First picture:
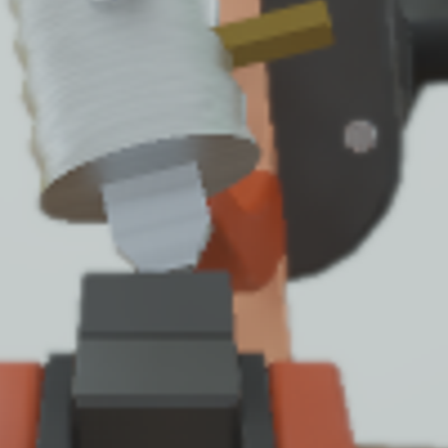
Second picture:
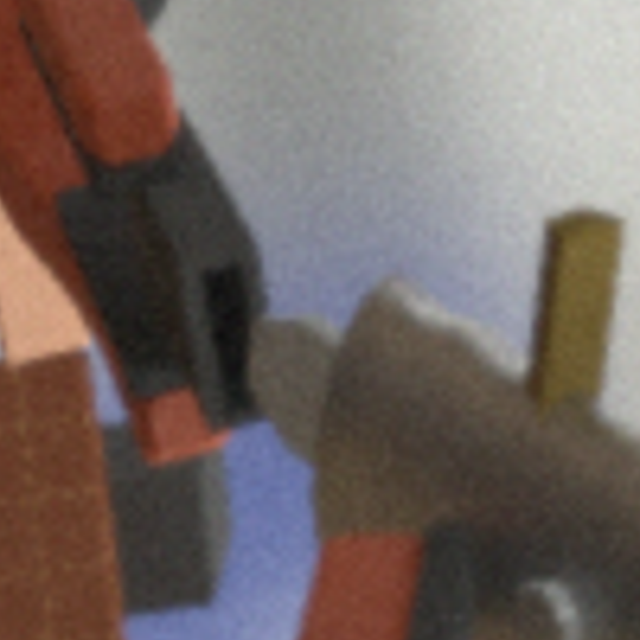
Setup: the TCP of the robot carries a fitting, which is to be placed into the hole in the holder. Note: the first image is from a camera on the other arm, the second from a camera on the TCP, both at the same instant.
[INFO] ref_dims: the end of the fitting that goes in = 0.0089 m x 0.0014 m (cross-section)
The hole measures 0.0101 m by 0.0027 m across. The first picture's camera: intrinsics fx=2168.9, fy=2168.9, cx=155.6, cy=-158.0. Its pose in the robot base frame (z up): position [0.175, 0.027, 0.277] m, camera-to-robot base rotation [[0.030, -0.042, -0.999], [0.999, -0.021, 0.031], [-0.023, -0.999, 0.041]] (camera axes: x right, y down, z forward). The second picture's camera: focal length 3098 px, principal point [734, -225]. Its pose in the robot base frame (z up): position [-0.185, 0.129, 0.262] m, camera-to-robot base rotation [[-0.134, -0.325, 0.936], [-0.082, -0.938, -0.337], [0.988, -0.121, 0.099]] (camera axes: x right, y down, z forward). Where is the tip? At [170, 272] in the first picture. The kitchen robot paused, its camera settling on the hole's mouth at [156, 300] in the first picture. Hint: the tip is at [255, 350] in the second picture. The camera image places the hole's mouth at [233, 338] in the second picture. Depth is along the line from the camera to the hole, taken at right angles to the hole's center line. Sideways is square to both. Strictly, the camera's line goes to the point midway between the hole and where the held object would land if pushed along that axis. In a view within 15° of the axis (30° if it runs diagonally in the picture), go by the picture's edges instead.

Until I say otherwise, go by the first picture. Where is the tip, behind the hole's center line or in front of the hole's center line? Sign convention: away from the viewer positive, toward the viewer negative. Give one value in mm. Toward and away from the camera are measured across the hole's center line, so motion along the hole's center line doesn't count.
-0.6
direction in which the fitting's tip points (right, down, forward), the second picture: [-0.70, -0.29, 0.65]
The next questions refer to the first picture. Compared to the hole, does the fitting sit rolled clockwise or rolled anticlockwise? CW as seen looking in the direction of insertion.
clockwise
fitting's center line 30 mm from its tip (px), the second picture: [582, 574]
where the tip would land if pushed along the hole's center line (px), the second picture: [239, 318]
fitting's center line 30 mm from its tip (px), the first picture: [121, 50]
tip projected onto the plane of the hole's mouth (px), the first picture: [170, 294]
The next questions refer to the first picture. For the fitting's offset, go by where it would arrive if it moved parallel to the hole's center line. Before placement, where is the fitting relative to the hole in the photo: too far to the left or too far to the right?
It's too far to the right.
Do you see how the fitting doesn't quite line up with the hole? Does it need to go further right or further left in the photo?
It needs to go further left.
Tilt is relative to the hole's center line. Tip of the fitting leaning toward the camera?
No
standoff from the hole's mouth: 4.8 mm
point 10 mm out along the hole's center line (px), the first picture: [156, 255]
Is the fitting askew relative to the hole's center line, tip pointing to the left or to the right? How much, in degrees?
right, 9°
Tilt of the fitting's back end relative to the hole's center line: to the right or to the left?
left
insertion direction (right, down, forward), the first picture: [0.00, 0.19, -0.98]
